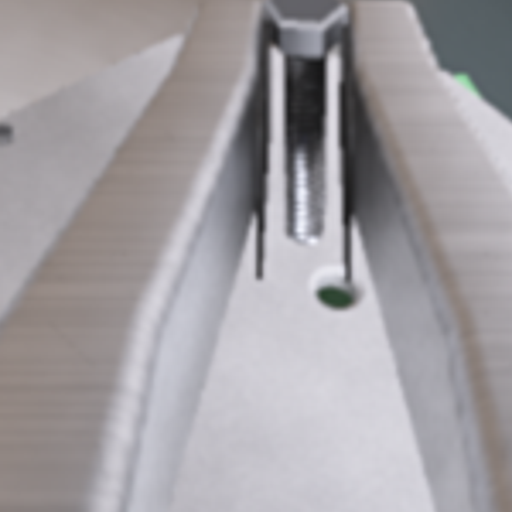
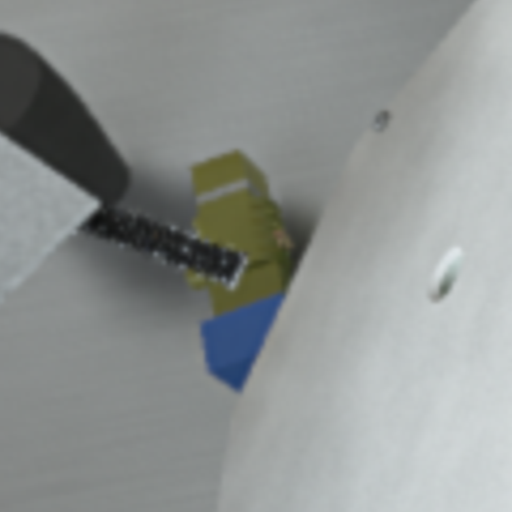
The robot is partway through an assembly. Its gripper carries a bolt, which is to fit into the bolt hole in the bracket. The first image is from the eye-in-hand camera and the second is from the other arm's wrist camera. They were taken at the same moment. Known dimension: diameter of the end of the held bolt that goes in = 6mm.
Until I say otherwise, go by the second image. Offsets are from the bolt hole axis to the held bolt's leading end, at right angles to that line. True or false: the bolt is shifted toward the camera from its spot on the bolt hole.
False
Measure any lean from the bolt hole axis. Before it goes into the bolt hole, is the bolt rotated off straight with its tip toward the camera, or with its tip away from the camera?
It's rotated with its tip toward the camera.
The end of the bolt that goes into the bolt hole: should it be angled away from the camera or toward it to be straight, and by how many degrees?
Away from the camera, 8.9°
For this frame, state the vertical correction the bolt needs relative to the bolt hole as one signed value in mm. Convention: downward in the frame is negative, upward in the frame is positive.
+9.7 mm
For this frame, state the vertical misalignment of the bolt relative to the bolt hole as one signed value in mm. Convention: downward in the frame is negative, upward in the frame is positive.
-9.7 mm
